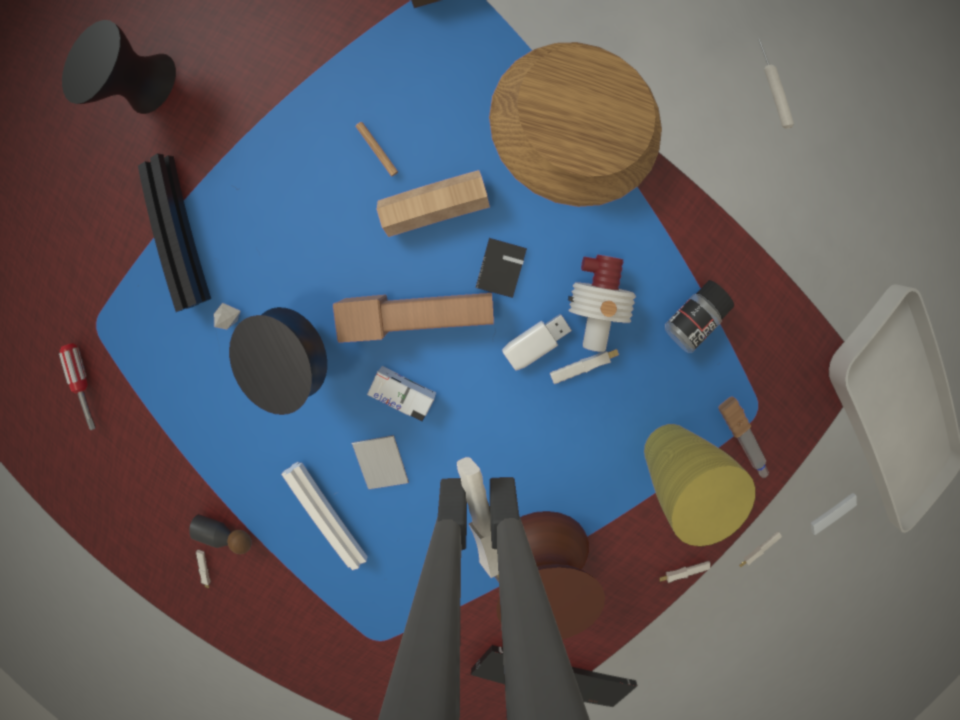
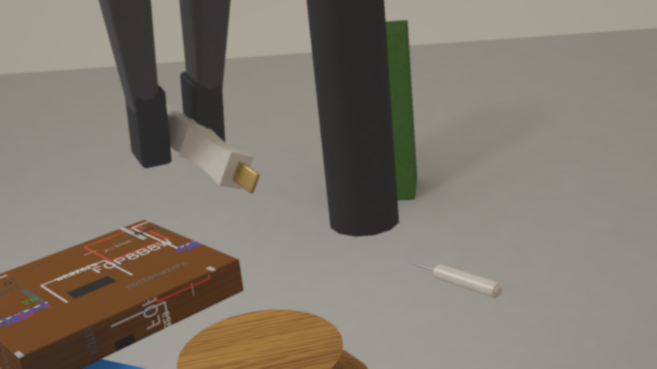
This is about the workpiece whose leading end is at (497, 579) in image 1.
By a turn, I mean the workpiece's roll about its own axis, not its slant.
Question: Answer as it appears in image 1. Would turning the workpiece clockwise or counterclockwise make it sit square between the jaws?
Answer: clockwise
